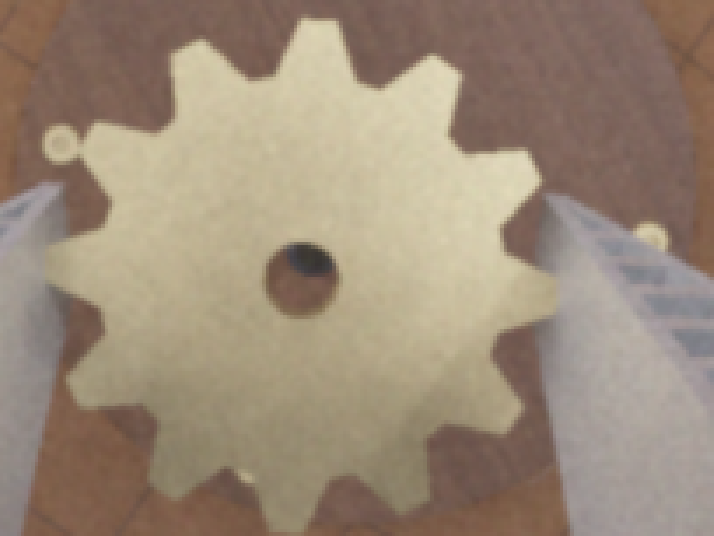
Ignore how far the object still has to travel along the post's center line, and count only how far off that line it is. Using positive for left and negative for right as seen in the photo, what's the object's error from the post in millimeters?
+1 mm
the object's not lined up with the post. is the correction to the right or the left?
to the right
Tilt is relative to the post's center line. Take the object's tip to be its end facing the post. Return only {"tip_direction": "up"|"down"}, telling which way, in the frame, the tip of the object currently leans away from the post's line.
{"tip_direction": "down"}
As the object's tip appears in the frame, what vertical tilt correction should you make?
Tip tilted up
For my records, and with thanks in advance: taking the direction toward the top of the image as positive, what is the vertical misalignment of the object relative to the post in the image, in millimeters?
-1 mm
